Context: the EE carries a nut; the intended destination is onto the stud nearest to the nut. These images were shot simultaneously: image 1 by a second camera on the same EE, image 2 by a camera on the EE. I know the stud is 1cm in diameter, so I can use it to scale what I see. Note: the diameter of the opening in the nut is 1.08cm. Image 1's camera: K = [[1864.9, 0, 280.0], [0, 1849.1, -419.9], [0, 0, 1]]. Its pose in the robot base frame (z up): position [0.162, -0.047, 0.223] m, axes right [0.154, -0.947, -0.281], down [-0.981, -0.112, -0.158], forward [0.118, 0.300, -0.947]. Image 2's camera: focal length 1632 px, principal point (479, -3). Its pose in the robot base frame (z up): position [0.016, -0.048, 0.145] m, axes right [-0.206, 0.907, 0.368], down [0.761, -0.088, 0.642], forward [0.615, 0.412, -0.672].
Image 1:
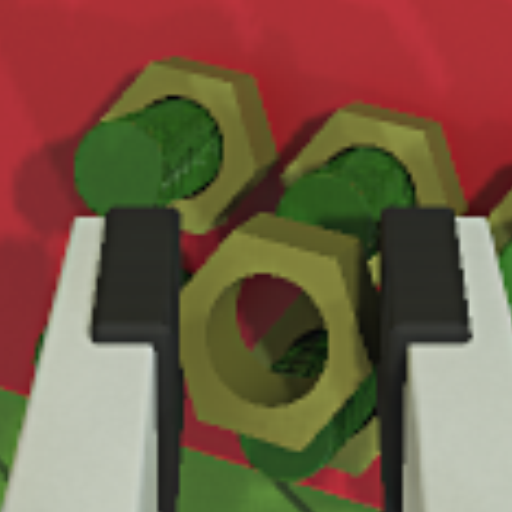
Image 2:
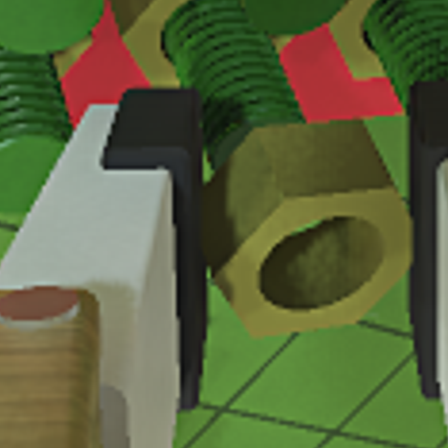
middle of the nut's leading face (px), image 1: (294, 314)
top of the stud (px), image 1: (323, 226)
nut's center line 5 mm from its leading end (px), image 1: (278, 329)
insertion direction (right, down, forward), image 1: [0.28, 0.16, 0.95]
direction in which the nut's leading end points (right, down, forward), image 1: [0.28, 0.13, 0.95]
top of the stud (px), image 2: (261, 153)
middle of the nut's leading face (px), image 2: (292, 190)
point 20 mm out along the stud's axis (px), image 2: (328, 324)
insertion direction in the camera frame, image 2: [-0.37, -0.64, 0.67]
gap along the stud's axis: 10.0 mm
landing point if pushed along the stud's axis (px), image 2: (259, 108)
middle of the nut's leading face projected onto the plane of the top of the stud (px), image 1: (323, 291)
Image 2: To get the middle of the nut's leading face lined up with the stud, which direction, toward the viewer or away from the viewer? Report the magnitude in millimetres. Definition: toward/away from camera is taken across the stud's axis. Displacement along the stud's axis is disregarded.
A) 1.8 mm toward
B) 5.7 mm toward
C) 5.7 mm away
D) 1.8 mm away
C
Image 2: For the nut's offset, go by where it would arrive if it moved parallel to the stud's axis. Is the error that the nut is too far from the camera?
No
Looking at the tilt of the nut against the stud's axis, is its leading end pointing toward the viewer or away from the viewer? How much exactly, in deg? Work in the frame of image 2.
away, 2 degrees
